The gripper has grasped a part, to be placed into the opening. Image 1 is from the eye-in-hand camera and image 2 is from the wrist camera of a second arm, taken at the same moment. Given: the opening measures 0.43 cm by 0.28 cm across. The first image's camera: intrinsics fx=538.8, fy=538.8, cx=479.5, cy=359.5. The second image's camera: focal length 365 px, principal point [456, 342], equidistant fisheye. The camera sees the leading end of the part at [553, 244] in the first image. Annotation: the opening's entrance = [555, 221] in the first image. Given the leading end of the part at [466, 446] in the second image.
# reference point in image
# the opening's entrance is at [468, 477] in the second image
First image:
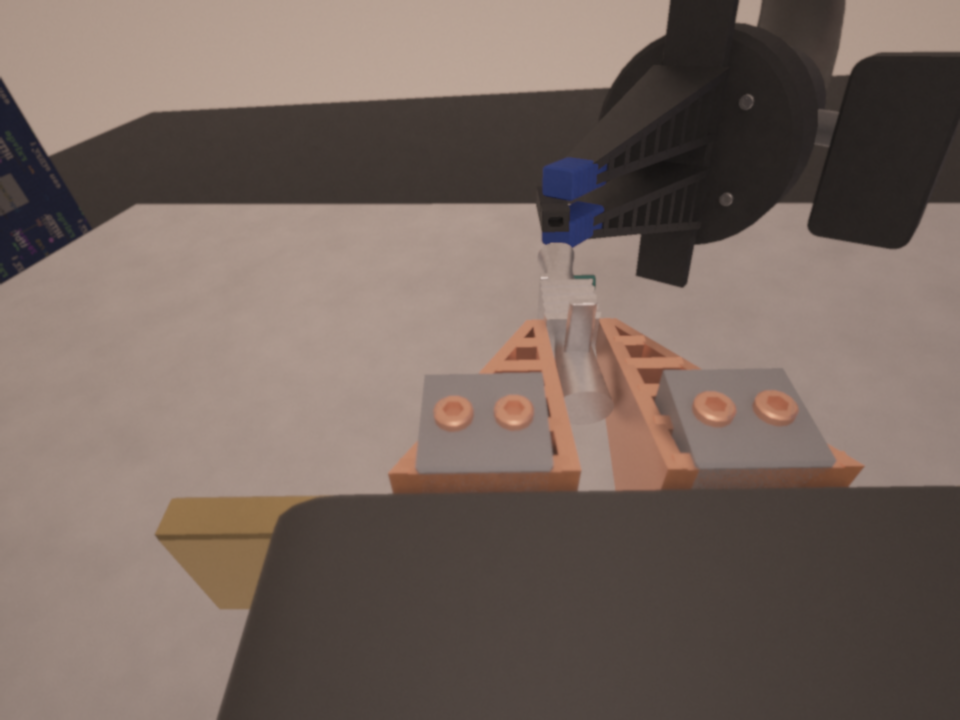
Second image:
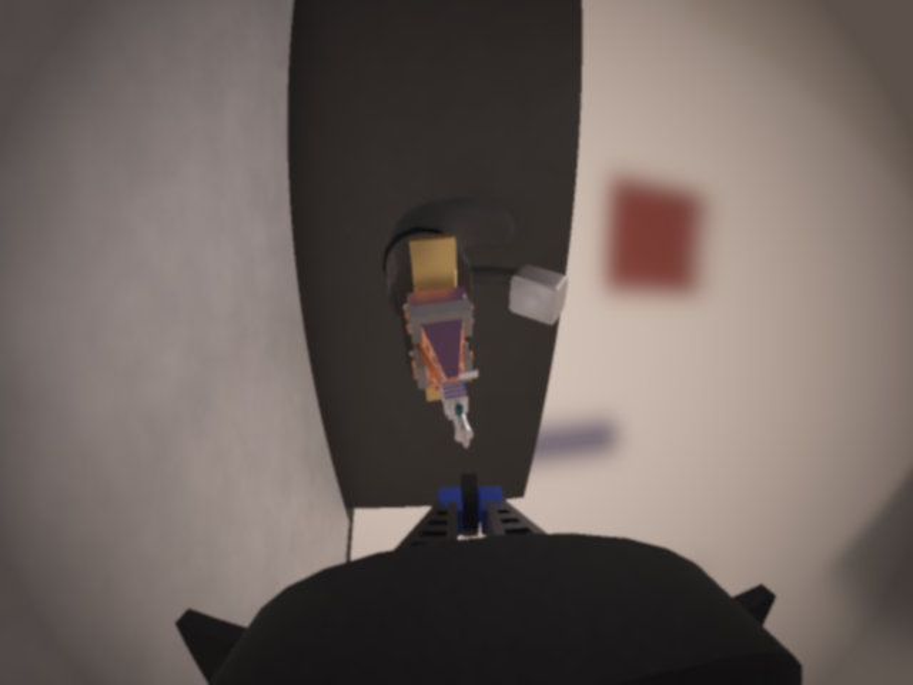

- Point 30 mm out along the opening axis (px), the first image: [568, 267]
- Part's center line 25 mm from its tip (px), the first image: [565, 308]
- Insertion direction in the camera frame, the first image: [0.02, -0.55, 0.83]
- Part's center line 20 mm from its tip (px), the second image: [457, 410]
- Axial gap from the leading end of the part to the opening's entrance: 16 mm
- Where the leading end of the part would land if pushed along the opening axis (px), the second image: [468, 479]
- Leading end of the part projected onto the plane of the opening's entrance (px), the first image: [548, 222]
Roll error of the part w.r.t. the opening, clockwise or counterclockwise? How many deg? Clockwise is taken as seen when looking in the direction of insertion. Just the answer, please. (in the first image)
1 degree clockwise
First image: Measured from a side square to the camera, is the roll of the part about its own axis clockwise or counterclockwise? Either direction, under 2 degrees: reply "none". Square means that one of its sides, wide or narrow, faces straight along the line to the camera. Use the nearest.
Clockwise
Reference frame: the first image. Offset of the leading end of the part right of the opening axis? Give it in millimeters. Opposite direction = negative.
-2
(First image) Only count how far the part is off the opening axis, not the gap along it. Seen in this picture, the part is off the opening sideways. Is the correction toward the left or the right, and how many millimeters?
Toward the right, 2 mm
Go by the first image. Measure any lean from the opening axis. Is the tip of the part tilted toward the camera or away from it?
toward
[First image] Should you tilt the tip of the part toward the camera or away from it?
away
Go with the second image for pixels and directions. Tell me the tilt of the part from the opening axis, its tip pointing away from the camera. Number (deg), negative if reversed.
1
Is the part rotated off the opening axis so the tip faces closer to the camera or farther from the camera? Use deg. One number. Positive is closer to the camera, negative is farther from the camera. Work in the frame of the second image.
-1
